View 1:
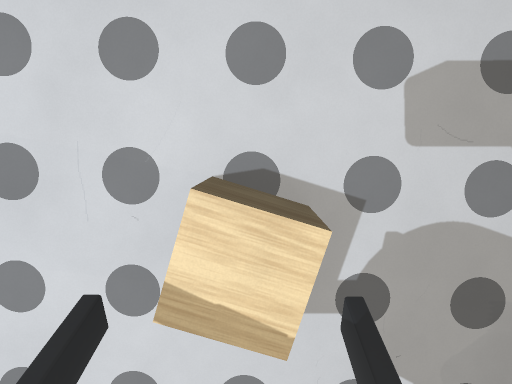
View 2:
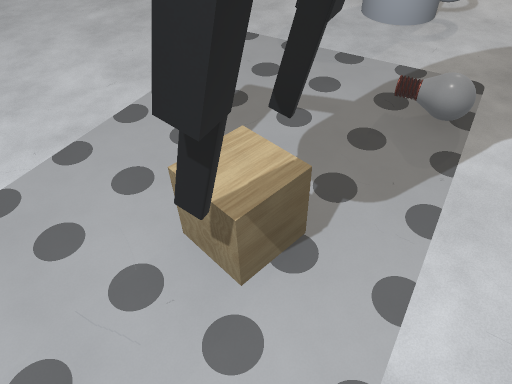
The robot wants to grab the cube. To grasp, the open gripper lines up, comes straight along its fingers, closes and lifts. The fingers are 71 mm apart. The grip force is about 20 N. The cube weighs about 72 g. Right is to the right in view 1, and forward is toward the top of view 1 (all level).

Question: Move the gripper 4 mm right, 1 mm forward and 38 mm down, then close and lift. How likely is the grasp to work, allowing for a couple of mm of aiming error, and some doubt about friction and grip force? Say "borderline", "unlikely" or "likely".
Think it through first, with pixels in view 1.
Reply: Open fingertips: (158, 263) and (327, 264)
Their height above the table: 25 mm
Way in: clear.
The fingers overlap it by 27 mm from their tips.
Width at the pads: 55 mm
Once gripped, the pads press on it about 10° from head-on.
Weight: about 72 g
Center of mass: (243, 254)
The pads can hold that.
Answer: likely
